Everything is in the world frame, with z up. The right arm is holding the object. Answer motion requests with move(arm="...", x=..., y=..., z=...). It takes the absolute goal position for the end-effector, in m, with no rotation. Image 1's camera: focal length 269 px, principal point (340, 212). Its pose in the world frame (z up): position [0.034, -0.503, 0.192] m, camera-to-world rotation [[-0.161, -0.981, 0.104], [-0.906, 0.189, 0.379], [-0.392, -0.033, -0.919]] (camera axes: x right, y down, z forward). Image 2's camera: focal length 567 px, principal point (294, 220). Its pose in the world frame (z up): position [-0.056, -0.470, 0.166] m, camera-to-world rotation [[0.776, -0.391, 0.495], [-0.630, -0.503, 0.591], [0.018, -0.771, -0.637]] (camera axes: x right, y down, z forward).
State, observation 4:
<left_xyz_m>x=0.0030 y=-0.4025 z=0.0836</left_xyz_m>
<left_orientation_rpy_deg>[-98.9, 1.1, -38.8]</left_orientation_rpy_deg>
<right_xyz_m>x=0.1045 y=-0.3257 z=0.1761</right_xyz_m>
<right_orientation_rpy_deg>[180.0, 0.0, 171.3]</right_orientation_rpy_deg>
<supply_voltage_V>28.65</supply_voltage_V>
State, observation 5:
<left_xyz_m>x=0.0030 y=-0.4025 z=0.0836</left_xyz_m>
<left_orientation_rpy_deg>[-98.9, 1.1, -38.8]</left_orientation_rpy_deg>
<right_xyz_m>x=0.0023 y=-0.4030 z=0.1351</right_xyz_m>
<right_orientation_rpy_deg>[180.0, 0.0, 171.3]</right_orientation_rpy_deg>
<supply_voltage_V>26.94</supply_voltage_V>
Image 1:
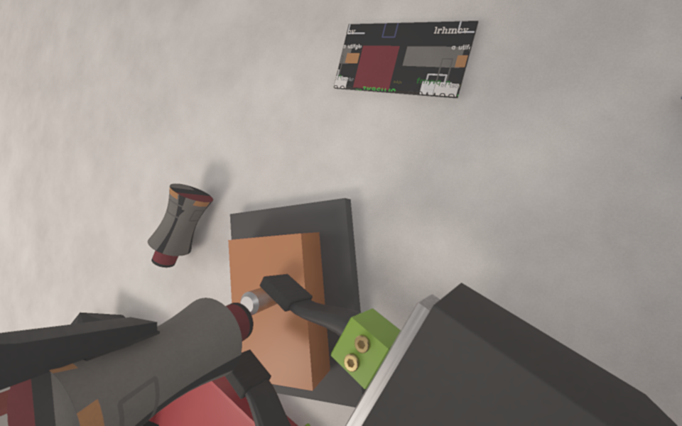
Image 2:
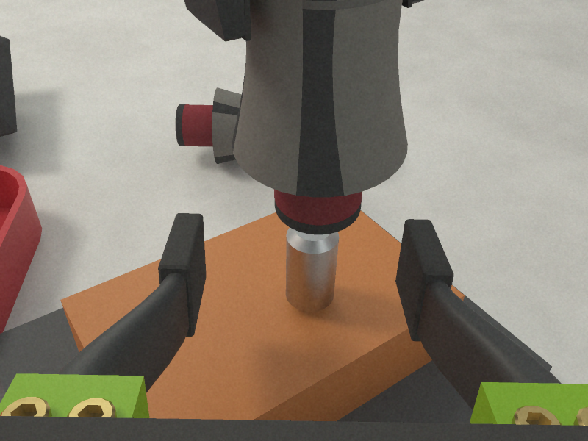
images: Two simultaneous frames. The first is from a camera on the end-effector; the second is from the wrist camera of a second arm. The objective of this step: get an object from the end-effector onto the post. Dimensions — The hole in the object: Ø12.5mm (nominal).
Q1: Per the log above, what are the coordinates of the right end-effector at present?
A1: x=0.0023 y=-0.4030 z=0.1351
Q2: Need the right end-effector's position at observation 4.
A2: x=0.1045 y=-0.3257 z=0.1761
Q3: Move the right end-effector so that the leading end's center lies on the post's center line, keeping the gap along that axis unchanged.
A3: move(arm="right", x=0.0066, y=-0.3972, z=0.1351)
